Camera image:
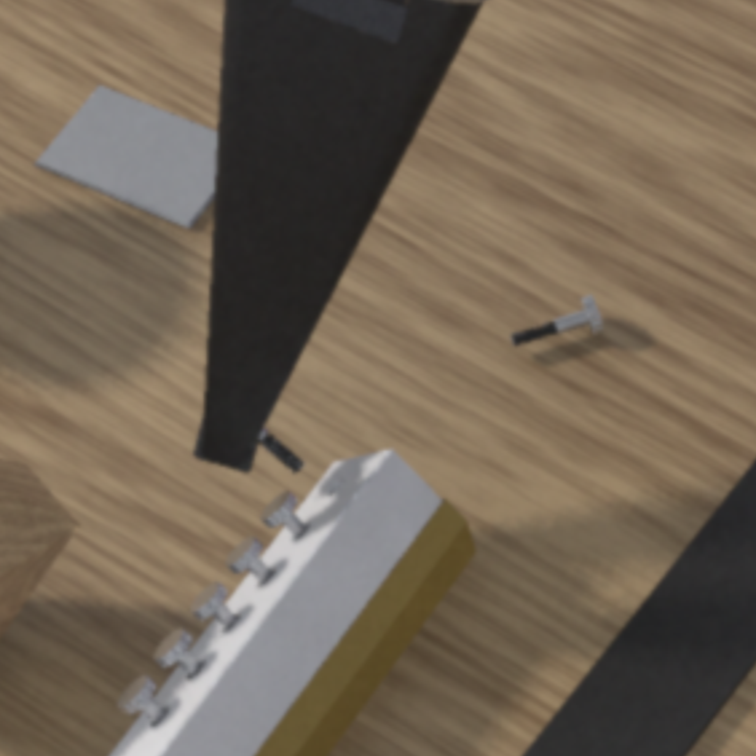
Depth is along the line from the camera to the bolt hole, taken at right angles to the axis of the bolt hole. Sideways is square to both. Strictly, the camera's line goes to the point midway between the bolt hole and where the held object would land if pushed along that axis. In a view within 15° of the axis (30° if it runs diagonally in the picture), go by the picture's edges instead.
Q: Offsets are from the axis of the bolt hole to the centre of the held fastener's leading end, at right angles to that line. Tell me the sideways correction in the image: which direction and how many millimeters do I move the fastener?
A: Right, 2.1 mm

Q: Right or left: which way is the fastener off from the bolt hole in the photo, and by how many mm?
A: Left, 2.1 mm

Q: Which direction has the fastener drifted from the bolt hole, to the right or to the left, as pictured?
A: It has drifted to the left.
